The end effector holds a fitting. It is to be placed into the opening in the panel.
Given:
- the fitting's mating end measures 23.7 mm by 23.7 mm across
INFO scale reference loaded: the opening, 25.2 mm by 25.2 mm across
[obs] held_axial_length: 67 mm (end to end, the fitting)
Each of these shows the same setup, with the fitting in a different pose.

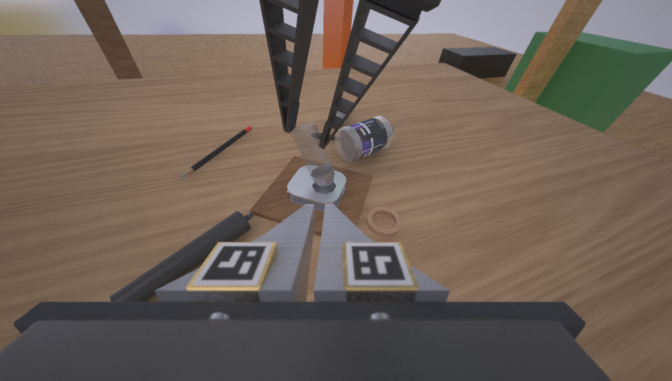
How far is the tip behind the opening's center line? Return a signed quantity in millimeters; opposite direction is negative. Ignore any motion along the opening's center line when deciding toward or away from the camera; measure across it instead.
1.9

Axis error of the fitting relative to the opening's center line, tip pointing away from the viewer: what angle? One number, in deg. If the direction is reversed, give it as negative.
-8

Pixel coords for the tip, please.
(325, 181)

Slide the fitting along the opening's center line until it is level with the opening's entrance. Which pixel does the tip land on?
(325, 184)

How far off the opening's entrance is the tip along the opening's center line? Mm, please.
5.0 mm

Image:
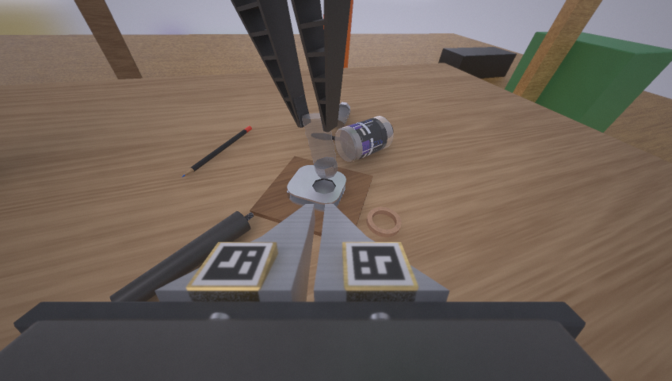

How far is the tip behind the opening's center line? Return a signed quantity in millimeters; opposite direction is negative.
7.2

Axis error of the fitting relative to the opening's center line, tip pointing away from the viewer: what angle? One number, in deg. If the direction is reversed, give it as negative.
-5

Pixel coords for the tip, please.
(327, 173)

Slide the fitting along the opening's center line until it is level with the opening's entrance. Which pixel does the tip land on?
(327, 181)

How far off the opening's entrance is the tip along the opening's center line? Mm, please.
12.0 mm

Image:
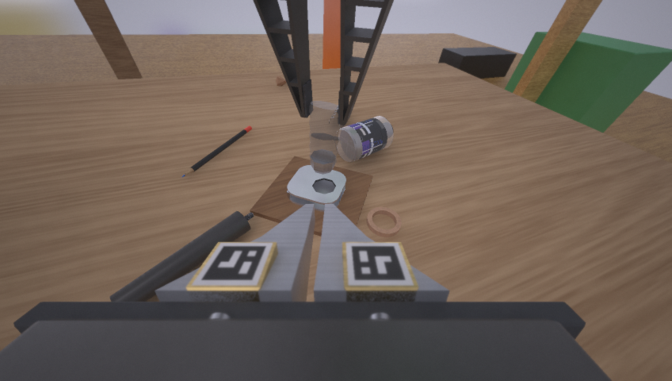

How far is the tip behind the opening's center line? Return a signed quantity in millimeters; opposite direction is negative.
-4.5

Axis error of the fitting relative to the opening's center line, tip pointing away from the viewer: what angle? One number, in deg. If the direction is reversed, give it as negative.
1

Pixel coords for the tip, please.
(322, 168)

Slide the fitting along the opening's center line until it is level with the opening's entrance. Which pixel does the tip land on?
(322, 188)

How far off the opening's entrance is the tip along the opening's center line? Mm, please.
29.0 mm

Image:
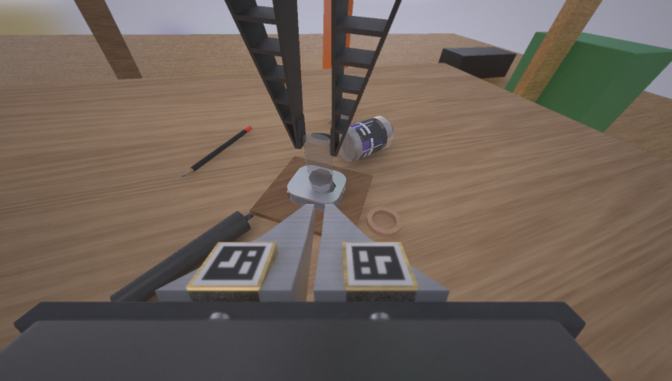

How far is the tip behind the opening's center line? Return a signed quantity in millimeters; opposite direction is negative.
-1.7

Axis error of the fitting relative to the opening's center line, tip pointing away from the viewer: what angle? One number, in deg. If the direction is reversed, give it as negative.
9

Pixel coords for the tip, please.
(321, 185)

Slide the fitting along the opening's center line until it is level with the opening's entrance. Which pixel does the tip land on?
(321, 186)

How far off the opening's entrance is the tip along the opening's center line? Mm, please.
1.8 mm

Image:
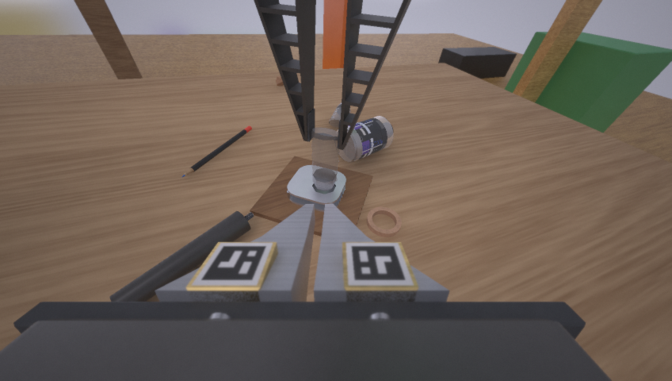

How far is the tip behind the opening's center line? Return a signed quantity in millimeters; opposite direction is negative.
0.0

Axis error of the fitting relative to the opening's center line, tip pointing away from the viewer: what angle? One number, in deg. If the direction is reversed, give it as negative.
0

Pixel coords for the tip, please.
(324, 184)

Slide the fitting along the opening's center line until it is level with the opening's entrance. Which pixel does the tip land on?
(324, 185)

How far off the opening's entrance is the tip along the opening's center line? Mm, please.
1.5 mm

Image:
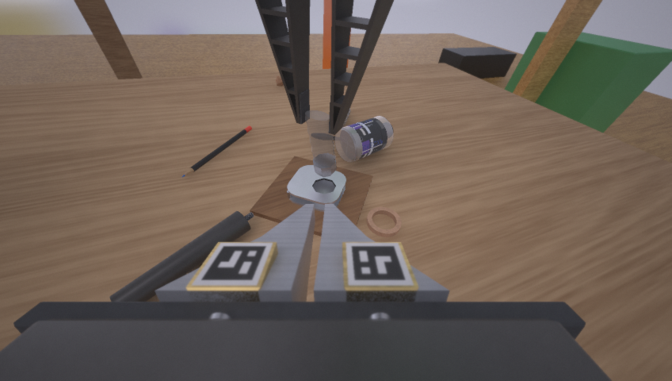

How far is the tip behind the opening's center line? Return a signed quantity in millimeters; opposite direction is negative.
4.8

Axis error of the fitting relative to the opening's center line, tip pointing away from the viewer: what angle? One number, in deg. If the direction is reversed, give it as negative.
4

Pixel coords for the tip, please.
(325, 170)

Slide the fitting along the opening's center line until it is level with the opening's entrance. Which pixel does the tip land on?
(325, 183)

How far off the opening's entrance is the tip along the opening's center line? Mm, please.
18.1 mm

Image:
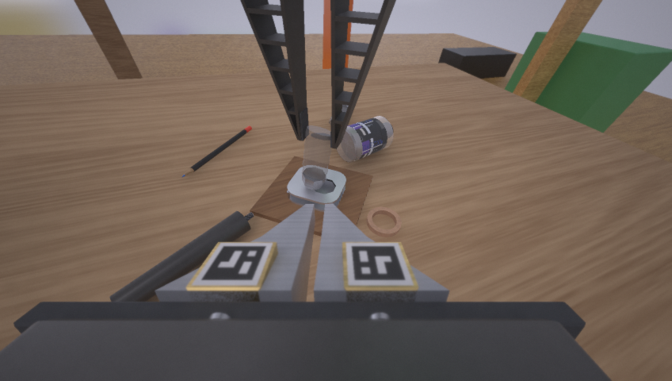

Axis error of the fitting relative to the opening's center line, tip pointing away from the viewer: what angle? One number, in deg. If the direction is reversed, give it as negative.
-1

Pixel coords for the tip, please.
(312, 184)

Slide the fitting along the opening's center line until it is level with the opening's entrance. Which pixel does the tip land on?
(312, 185)

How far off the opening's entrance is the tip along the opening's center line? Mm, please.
2.2 mm

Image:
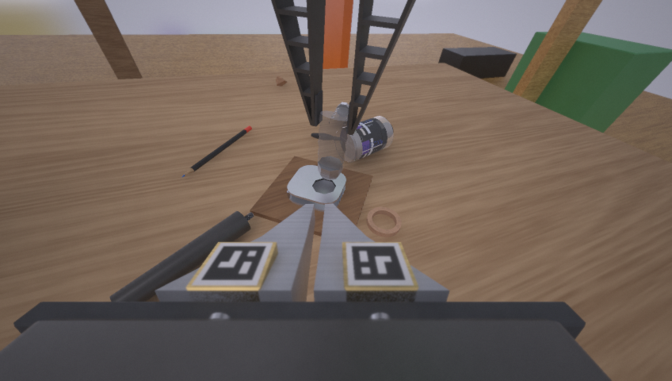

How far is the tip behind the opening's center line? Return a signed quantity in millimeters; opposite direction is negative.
-1.7

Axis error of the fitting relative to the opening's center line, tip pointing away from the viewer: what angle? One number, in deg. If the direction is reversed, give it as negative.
1

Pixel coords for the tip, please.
(329, 174)

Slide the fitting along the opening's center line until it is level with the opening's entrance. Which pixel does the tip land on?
(328, 187)

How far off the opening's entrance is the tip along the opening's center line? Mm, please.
18.9 mm
